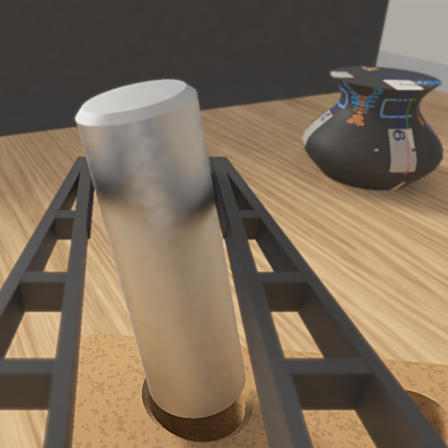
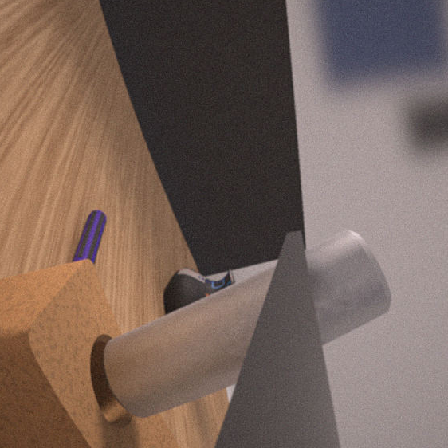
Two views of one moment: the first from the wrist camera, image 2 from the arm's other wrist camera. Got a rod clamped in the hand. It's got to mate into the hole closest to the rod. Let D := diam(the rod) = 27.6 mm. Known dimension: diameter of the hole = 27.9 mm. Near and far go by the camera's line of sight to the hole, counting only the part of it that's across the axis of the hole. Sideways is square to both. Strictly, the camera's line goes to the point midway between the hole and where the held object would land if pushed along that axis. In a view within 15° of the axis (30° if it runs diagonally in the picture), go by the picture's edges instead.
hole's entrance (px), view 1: (196, 394)
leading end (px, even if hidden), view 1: (197, 383)
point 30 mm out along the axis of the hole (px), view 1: (203, 311)
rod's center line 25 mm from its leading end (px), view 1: (181, 313)
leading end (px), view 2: (126, 379)
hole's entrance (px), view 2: (113, 381)
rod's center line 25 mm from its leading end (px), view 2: (191, 353)
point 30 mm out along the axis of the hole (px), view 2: (199, 366)
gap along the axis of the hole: 4.5 mm
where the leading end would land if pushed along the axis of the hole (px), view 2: (113, 381)
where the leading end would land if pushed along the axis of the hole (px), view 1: (196, 394)
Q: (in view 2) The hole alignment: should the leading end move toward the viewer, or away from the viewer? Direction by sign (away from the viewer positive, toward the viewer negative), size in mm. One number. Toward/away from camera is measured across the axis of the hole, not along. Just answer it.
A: 0.0
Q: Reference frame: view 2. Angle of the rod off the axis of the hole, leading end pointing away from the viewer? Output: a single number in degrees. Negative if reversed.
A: 7
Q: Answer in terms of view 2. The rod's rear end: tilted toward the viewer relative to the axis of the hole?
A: yes
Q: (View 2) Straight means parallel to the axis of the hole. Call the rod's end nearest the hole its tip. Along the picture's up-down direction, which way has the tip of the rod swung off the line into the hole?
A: Downward
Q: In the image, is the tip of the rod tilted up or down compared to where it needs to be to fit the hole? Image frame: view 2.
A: down
